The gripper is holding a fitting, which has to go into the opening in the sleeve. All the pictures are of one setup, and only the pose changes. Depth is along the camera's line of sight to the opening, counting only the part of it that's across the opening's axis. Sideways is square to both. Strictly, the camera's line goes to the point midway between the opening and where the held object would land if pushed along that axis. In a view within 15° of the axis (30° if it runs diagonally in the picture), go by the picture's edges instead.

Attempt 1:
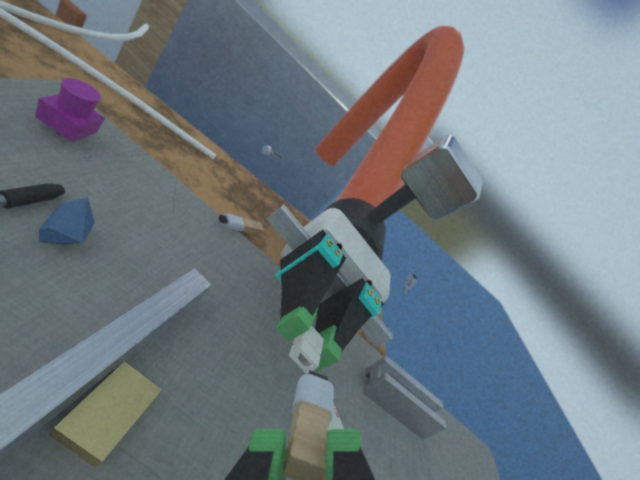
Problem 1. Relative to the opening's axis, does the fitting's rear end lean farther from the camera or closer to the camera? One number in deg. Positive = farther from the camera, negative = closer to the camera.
-7.3
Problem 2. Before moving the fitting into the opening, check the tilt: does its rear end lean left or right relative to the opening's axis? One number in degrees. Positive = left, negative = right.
-1.4
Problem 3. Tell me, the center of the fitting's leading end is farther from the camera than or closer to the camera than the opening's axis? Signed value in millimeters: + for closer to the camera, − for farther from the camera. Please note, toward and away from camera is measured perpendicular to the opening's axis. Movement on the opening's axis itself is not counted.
7.2

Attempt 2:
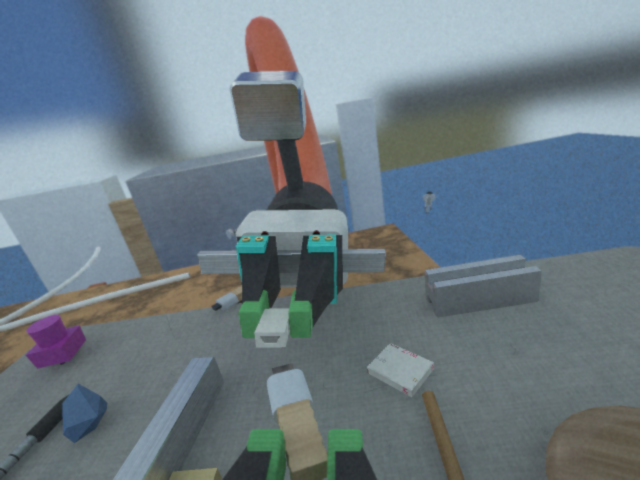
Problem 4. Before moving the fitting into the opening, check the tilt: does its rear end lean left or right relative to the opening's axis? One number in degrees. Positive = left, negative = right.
-19.9
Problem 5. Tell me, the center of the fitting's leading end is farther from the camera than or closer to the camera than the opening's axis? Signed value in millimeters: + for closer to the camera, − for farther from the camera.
-4.2

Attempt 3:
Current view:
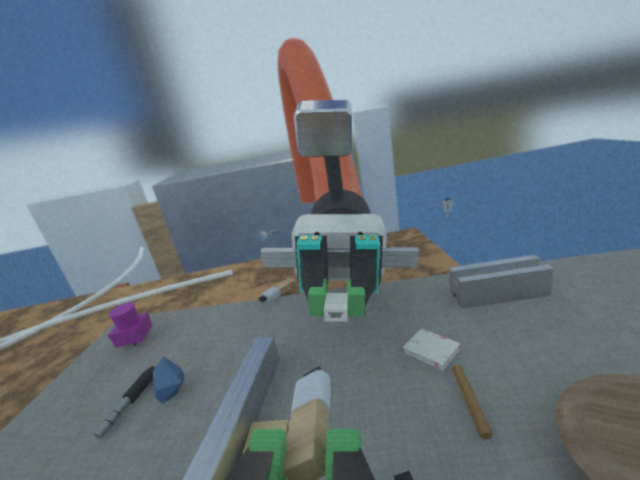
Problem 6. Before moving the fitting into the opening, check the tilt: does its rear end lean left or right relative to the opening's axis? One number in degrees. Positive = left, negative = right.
-1.8
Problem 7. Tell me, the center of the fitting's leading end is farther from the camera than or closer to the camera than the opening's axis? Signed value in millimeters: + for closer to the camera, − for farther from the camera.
-2.0

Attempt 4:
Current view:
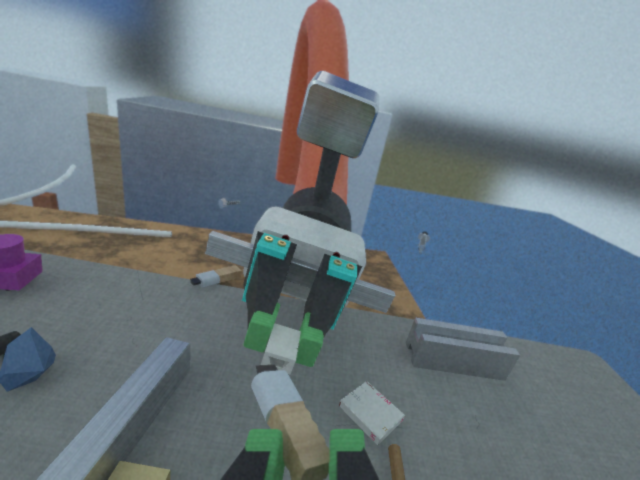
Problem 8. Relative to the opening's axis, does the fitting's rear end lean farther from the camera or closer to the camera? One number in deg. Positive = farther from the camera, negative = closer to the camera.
0.4
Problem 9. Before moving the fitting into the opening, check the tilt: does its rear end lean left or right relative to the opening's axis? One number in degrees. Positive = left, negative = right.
-31.9
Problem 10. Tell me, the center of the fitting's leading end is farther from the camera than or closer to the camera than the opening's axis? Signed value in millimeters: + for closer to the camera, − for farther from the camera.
0.3

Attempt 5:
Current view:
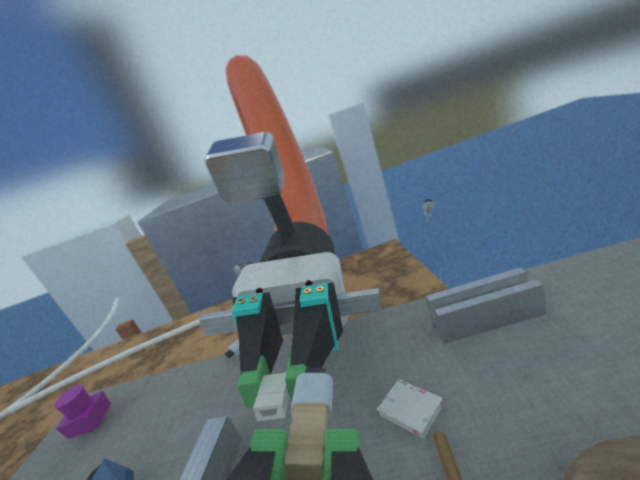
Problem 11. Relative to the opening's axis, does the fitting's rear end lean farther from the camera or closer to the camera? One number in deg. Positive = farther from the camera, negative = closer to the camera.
0.9
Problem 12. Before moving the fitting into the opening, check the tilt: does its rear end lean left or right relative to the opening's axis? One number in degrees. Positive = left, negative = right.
0.6
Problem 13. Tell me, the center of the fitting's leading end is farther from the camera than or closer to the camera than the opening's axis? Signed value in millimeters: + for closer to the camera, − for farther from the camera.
28.3

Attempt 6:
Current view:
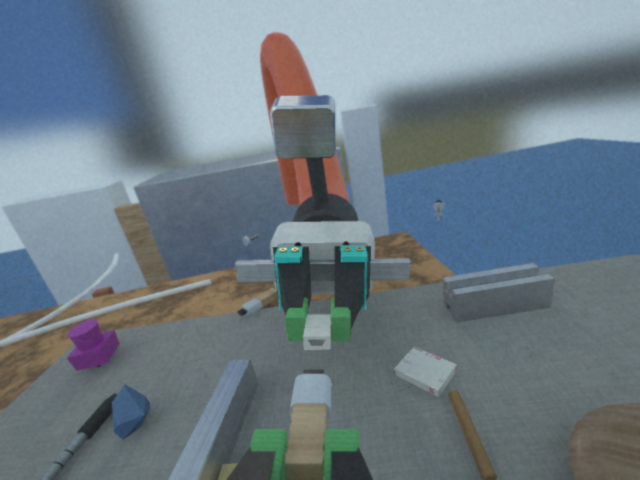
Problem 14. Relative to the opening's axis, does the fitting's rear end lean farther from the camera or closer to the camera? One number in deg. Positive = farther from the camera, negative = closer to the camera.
0.0
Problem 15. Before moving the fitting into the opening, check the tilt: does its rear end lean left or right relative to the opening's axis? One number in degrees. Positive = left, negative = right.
0.0
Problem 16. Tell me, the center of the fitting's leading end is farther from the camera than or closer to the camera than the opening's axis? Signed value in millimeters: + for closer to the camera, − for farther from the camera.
0.0

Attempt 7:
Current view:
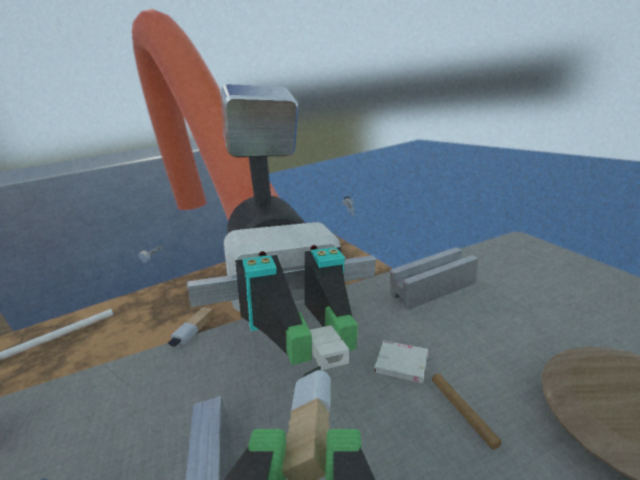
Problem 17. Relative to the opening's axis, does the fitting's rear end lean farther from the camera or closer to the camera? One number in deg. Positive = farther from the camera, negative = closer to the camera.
-9.7
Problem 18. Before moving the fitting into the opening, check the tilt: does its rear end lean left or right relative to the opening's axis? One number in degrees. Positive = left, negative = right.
19.7
